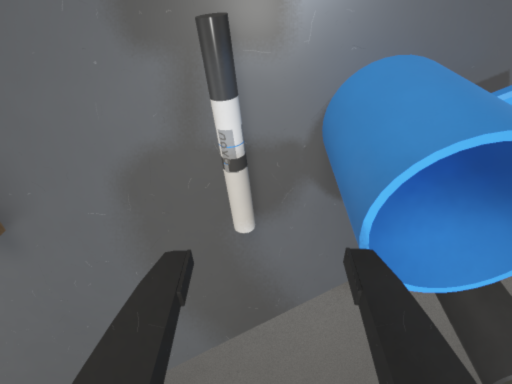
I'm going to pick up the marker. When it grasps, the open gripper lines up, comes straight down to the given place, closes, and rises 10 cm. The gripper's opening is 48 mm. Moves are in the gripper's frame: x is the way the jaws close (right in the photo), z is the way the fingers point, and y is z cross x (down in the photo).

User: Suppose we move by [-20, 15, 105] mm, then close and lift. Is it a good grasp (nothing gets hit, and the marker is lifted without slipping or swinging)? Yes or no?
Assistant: Yes
